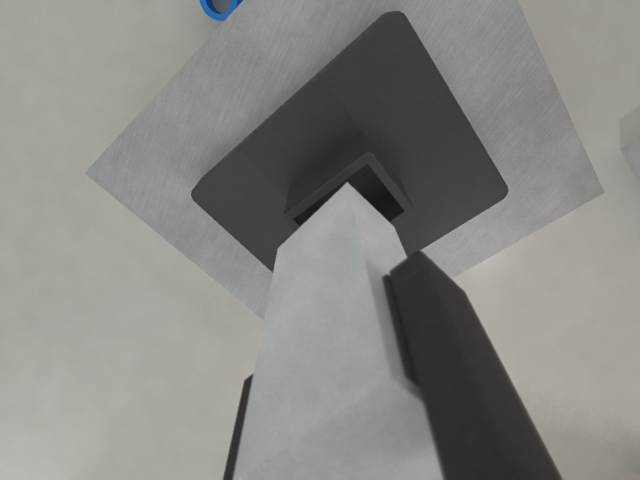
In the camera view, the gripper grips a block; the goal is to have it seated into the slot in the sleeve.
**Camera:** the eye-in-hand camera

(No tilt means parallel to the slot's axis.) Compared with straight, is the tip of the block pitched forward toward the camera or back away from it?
The tip is pitched back away from the camera.
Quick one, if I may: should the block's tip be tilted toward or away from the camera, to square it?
Toward
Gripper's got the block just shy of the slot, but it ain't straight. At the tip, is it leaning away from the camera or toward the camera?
Away
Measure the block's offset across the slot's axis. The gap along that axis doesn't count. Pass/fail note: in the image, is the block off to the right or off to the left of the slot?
Off to the left
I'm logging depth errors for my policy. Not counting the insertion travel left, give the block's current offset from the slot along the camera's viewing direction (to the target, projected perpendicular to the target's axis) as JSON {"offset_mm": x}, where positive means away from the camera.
{"offset_mm": 1.2}
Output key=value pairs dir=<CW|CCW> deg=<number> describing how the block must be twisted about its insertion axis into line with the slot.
dir=CW deg=6
